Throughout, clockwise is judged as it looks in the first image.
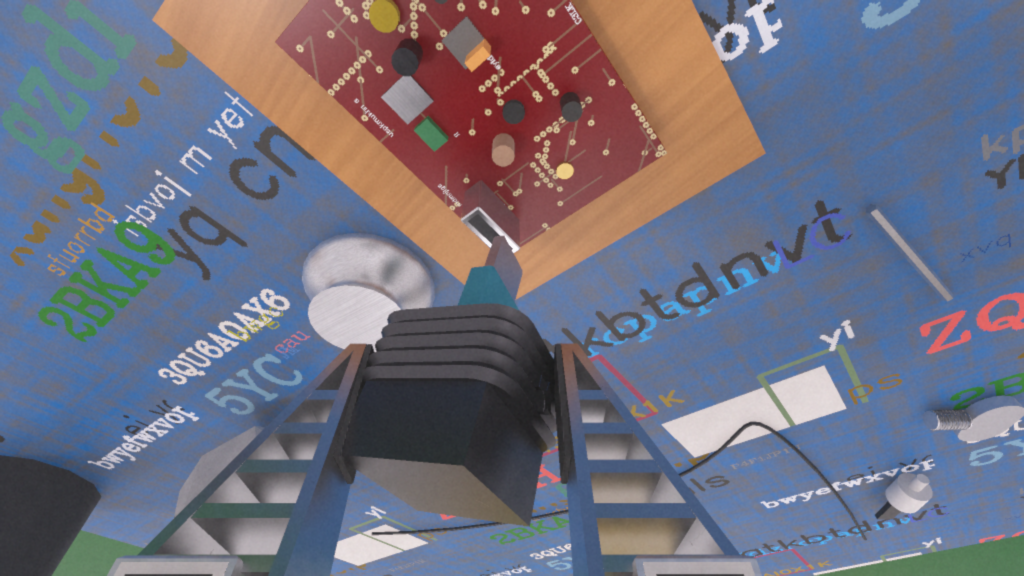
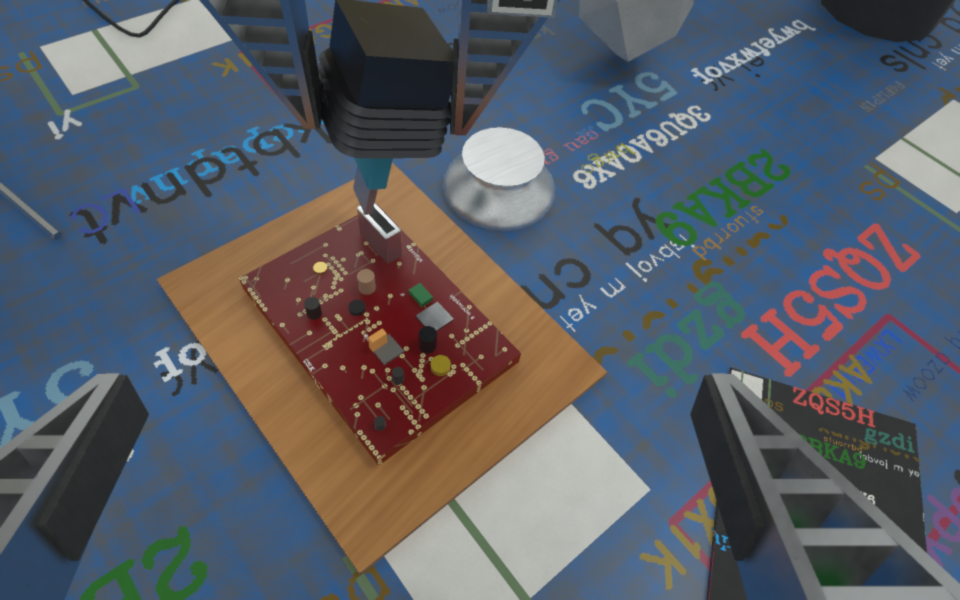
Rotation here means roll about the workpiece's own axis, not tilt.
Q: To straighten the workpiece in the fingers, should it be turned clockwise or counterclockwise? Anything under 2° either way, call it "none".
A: clockwise
